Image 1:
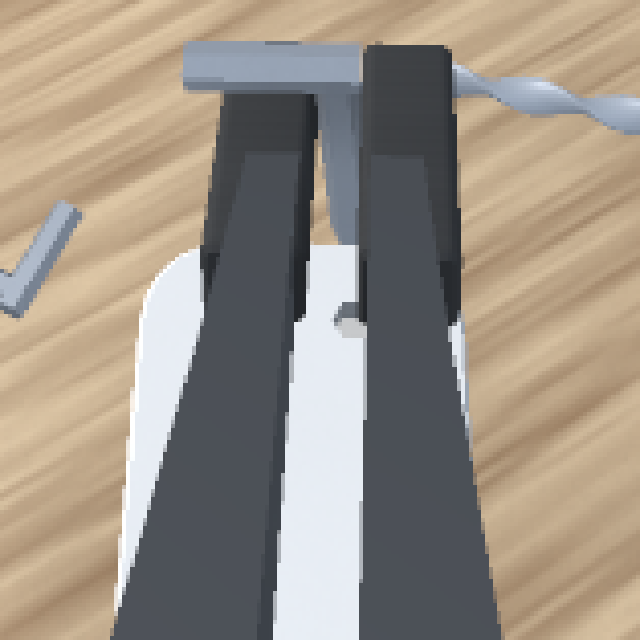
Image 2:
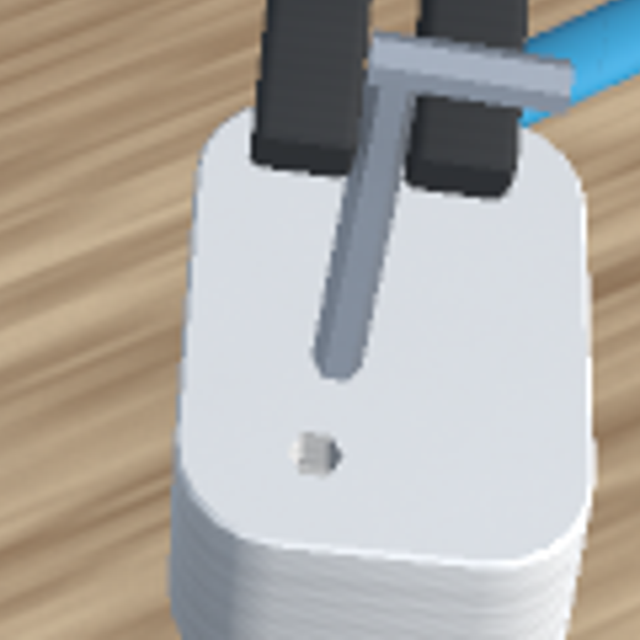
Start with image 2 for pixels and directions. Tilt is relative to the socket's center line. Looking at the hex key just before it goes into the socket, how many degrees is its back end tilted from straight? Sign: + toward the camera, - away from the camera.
-4°
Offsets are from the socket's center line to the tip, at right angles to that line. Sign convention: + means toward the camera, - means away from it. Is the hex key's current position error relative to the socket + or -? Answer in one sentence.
The error is +.
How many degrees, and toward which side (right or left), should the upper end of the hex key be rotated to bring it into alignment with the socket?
4° to the left
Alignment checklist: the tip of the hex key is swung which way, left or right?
left
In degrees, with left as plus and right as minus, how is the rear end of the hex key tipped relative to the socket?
-4°
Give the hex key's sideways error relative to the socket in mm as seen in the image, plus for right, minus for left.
+1.1 mm
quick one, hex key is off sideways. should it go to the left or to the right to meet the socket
to the left
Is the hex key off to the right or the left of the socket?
It's off to the right.
